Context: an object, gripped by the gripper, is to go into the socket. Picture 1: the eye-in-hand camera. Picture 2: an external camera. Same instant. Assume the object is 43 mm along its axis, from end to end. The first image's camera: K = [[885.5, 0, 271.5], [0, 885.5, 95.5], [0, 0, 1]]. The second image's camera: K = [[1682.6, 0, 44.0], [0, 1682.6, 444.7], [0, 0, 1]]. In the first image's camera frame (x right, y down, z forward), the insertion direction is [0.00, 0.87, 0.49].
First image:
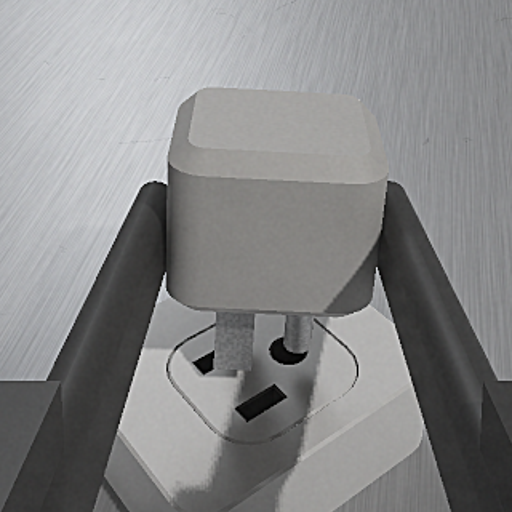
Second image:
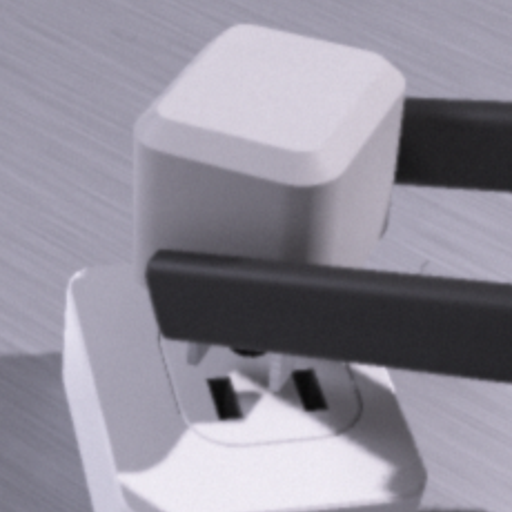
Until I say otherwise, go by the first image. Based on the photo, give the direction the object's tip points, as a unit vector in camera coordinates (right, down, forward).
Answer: [-0.06, 0.91, 0.40]

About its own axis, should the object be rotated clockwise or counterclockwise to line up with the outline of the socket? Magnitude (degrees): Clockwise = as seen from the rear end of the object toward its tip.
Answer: counterclockwise, 38°

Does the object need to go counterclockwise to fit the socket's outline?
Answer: Yes

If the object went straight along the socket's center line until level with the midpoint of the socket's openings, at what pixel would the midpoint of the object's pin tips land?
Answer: [263, 360]

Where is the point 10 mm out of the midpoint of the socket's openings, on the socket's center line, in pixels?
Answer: [262, 323]

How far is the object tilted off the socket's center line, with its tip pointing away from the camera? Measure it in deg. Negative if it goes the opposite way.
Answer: -6

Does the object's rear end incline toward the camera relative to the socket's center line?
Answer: no

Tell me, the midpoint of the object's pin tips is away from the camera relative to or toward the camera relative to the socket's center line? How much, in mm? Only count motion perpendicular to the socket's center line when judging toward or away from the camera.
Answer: away, 1.1 mm

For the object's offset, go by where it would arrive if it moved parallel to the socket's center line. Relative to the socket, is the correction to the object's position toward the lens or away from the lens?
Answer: Toward the lens

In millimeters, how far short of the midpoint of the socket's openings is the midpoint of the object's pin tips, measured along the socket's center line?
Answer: 3.9 mm

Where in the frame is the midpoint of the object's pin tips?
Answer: [263, 344]

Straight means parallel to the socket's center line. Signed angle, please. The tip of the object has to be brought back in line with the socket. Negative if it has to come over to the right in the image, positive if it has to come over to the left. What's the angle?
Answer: -4°

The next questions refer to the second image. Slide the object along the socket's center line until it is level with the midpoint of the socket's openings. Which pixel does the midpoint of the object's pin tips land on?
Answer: [252, 365]

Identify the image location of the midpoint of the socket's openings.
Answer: [258, 369]

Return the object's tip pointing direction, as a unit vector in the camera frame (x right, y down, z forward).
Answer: [0.03, 0.74, 0.67]

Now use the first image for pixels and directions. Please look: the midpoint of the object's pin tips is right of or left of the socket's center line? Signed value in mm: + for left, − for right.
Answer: -0.2

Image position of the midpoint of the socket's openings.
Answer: [262, 365]

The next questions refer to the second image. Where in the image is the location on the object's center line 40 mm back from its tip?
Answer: [271, 108]

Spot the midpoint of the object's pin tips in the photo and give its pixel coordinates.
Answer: [255, 347]
